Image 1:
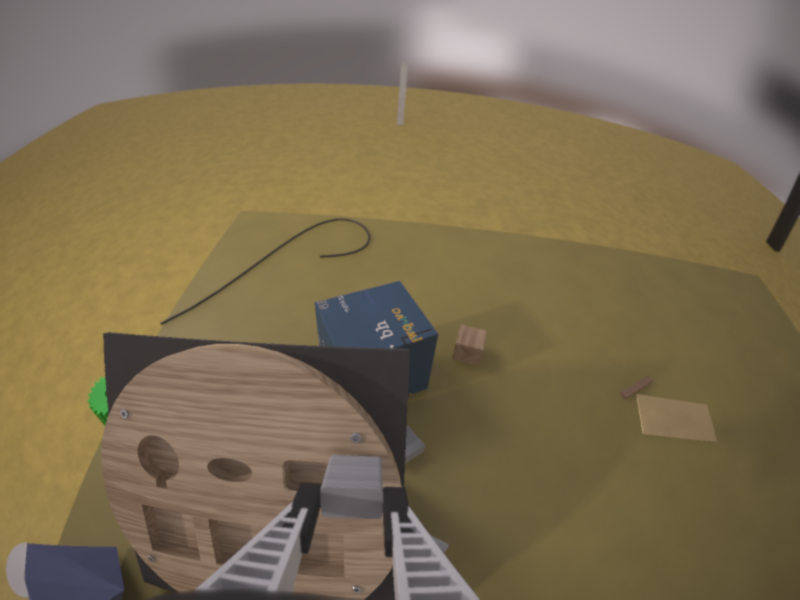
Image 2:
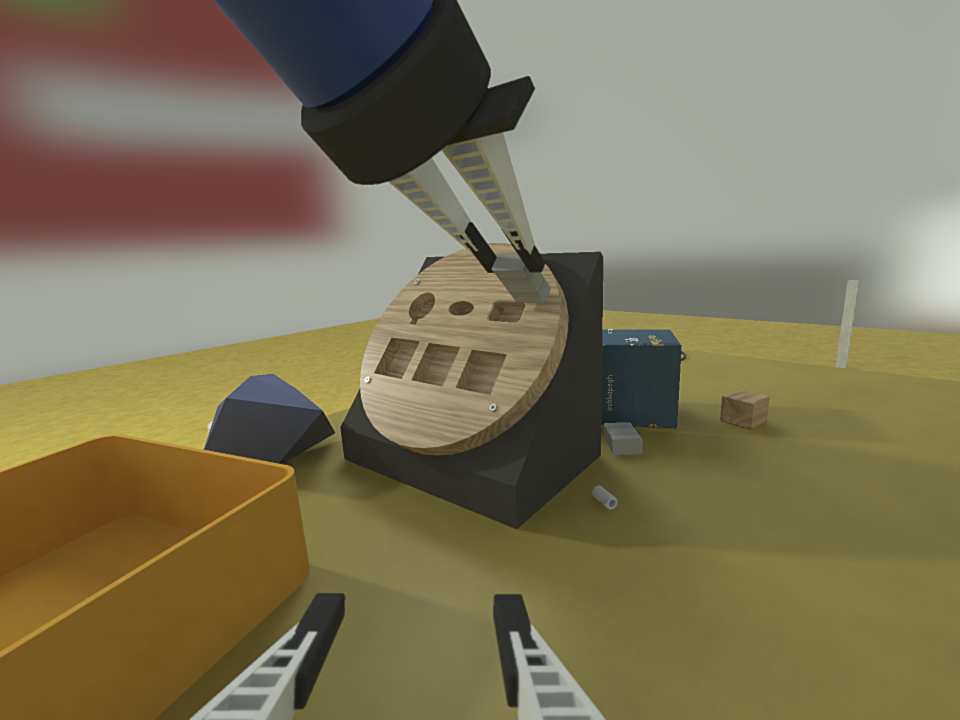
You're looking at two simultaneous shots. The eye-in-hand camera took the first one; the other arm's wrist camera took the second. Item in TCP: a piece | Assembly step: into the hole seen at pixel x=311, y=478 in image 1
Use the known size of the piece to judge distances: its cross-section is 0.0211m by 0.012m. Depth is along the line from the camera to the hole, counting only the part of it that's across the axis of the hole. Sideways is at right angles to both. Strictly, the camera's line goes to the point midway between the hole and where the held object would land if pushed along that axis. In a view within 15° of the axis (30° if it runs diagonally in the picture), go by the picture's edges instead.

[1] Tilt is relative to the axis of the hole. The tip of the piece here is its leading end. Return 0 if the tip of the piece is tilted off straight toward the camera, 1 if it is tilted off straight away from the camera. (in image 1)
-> 1
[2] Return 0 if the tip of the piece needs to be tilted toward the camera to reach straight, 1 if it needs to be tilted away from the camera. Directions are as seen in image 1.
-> 0
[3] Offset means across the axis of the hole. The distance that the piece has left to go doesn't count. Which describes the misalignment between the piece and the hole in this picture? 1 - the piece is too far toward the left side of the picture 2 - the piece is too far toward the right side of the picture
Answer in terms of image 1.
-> 2
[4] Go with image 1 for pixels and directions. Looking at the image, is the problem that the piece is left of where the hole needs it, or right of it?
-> It's right of it.
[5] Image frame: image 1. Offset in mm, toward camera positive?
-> 12.5 mm
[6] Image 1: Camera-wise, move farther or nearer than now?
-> Farther
